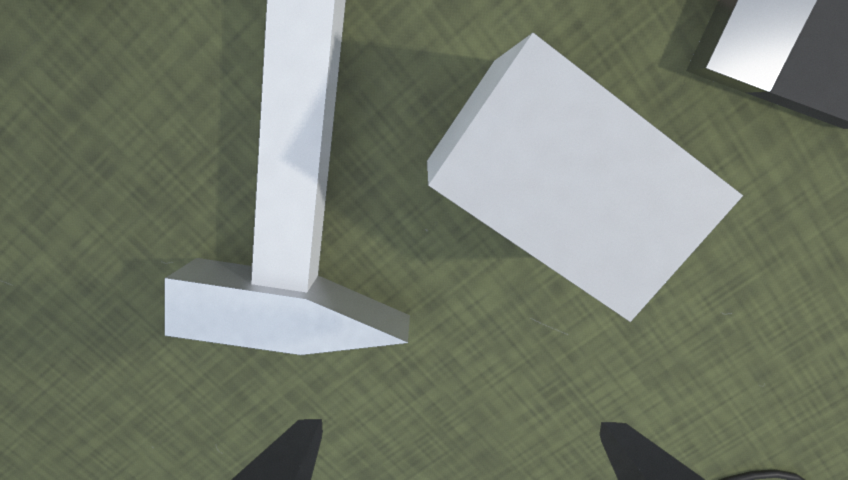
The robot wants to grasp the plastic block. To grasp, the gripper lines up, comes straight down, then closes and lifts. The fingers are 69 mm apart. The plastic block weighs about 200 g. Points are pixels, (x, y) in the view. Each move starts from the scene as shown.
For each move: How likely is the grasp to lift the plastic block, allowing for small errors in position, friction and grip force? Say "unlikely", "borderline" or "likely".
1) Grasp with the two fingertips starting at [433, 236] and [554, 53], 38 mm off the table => likely
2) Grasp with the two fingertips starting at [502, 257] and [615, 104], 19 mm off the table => likely
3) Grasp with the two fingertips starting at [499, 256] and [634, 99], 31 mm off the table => likely
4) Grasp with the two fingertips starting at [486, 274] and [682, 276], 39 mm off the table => unlikely
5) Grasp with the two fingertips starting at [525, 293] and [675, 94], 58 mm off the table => likely
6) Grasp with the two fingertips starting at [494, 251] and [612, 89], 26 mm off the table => likely
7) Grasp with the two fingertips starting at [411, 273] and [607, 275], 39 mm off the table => unlikely
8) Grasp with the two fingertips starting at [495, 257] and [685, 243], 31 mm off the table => unlikely
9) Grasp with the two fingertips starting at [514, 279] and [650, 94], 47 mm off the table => likely
